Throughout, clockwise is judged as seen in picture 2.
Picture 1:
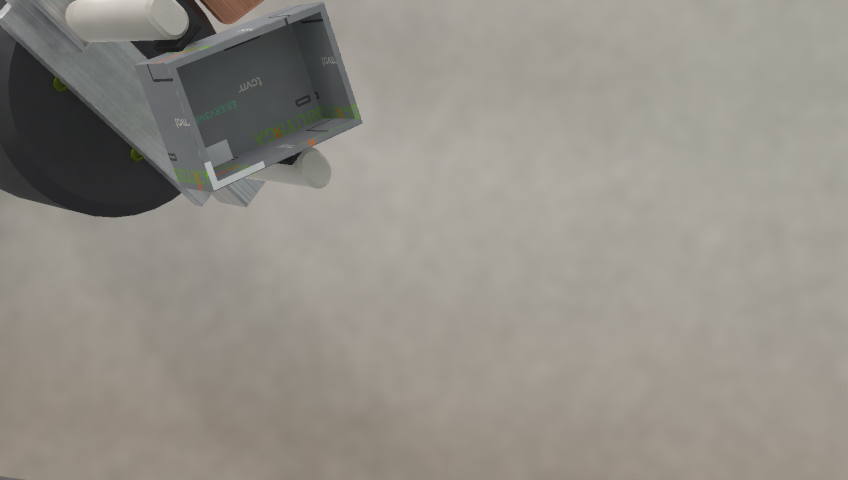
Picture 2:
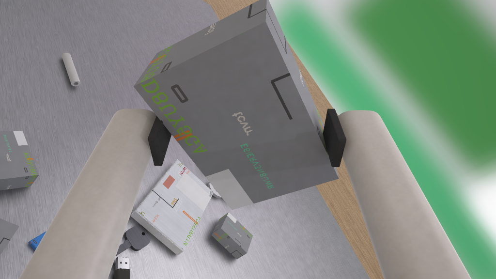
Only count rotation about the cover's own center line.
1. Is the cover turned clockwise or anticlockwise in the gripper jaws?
anticlockwise
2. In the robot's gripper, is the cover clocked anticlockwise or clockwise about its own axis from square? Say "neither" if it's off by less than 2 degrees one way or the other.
anticlockwise
